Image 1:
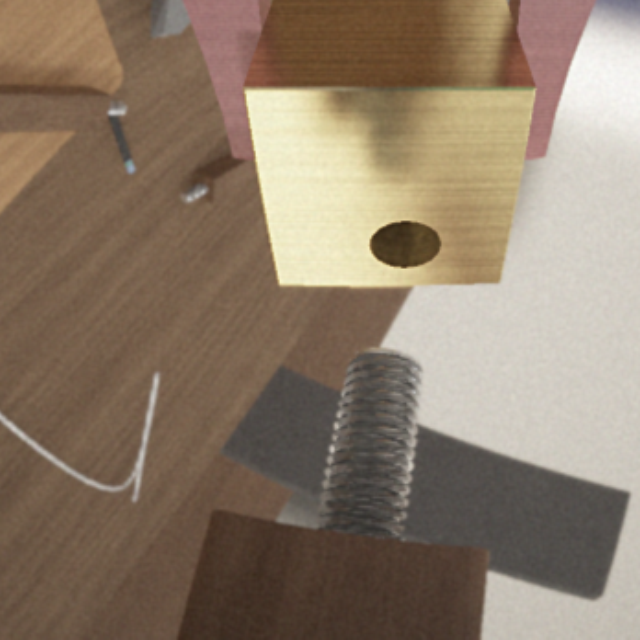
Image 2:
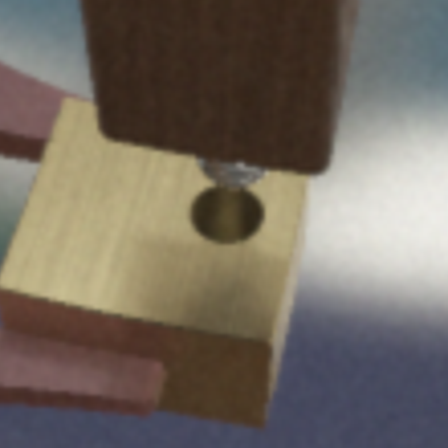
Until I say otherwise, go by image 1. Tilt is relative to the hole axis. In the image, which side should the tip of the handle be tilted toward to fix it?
Left
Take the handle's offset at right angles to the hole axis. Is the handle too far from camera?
Yes
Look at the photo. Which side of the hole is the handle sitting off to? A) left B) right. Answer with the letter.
A
